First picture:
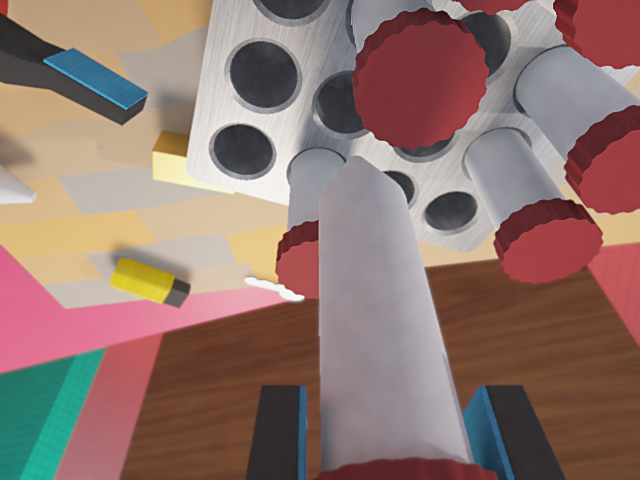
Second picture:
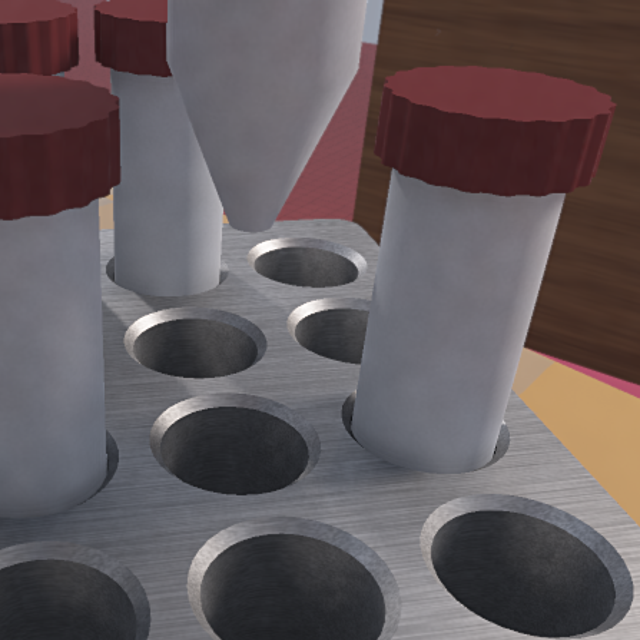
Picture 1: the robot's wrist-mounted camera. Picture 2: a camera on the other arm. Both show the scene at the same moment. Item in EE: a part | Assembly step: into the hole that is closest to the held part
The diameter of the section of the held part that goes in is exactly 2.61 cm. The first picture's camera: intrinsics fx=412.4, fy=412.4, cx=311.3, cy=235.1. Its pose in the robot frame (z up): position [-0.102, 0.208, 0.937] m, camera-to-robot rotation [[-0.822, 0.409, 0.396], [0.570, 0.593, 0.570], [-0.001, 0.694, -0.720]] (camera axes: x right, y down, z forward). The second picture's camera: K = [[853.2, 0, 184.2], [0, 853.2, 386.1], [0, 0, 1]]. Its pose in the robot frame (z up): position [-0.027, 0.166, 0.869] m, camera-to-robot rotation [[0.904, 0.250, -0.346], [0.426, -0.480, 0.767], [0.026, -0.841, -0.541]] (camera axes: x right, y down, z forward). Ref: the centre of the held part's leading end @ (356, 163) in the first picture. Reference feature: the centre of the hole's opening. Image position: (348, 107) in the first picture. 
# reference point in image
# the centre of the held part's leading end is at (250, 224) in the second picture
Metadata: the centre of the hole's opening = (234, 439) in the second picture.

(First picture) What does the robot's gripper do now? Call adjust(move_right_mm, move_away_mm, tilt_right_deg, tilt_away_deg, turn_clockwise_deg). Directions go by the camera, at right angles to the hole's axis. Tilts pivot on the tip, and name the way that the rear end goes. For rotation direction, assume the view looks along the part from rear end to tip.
adjust(0.0, 0.0, 0, 0, 0)
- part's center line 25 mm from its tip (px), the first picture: (362, 211)
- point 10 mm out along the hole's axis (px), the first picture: (350, 119)
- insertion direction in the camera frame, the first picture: [0.00, -0.69, 0.72]
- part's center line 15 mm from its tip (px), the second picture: (257, 124)
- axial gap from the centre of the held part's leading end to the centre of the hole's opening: 40.6 mm
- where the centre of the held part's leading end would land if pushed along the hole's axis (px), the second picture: (235, 439)
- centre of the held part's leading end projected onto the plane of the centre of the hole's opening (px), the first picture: (348, 107)
